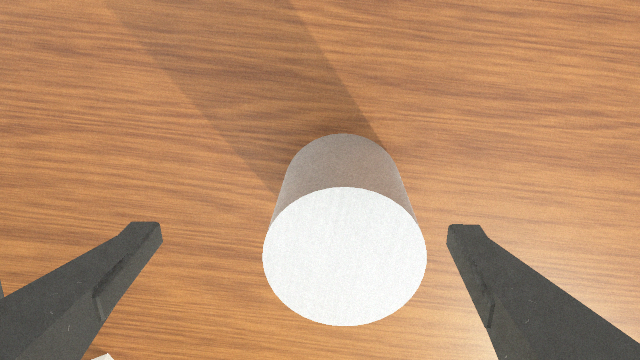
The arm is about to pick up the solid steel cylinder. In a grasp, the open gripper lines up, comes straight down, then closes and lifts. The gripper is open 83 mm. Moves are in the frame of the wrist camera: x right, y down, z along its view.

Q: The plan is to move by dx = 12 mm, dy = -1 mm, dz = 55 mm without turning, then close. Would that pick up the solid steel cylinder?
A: Yes

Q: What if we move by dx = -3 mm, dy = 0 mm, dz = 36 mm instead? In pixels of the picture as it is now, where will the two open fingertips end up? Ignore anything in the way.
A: (191, 220) and (409, 222)

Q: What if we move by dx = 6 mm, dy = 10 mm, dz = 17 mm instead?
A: (197, 255) and (447, 258)

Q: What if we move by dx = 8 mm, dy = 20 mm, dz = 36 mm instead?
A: (220, 273) and (439, 275)

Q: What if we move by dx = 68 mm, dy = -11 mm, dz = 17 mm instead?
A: (383, 193) and (637, 195)

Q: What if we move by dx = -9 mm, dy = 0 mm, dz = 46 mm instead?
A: (184, 217) and (389, 219)

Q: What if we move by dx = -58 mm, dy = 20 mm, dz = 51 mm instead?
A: (72, 264) and (268, 266)
